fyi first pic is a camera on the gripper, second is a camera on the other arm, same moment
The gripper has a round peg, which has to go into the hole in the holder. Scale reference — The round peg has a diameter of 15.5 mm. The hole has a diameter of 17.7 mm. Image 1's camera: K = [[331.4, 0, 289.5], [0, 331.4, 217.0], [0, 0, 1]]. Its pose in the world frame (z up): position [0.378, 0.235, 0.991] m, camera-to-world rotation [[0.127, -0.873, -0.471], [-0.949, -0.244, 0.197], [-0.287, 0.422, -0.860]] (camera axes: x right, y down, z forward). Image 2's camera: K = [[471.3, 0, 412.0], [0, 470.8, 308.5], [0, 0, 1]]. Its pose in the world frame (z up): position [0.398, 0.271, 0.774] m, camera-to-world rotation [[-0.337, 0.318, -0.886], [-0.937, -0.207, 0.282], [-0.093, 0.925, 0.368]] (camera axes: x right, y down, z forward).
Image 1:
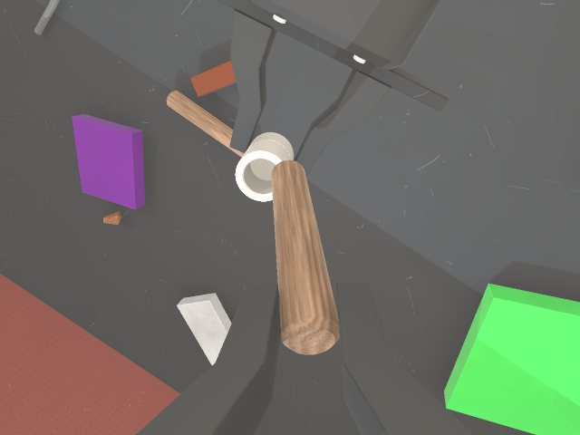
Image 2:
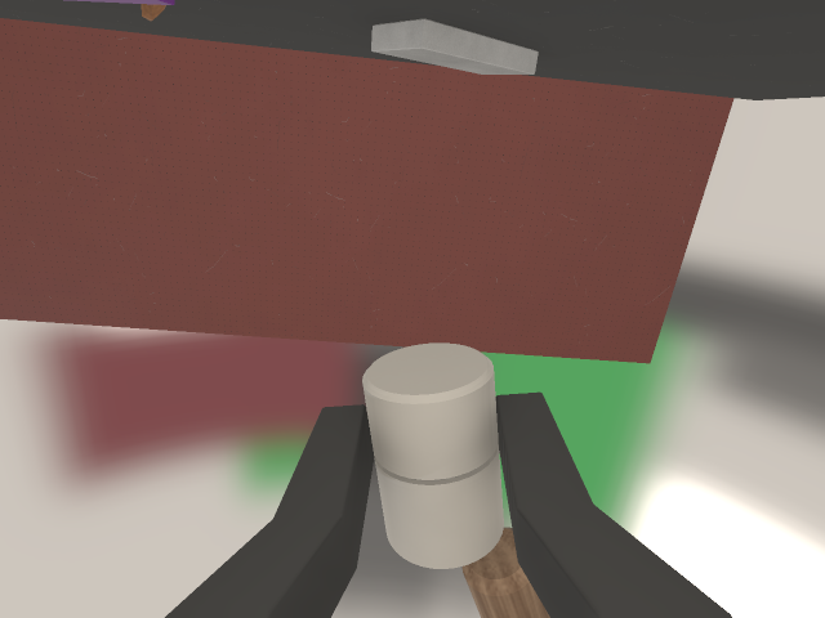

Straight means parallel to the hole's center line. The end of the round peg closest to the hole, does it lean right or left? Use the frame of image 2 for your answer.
It leans left.
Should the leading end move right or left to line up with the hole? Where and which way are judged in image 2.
left
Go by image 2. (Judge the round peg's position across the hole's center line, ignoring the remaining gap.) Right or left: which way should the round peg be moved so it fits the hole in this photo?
left
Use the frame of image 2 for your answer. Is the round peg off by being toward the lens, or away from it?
Toward the lens, 7.8 mm.
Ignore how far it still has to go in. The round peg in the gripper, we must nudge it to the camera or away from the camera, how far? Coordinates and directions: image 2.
Away from the camera, 7.8 mm.
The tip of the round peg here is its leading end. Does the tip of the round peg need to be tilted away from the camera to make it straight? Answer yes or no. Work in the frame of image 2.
yes
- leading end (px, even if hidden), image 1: (288, 173)
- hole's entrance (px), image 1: (261, 177)
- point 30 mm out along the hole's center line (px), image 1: (250, 204)
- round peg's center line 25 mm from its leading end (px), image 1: (292, 204)
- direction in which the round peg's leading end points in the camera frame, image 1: [-0.08, -0.60, 0.80]
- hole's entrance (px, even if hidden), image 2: (444, 520)
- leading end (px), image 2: (496, 552)
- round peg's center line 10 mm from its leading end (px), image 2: (508, 586)
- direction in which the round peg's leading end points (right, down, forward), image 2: [-0.31, -0.88, -0.35]
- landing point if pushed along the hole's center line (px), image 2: (496, 545)
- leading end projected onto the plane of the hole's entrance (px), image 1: (288, 172)
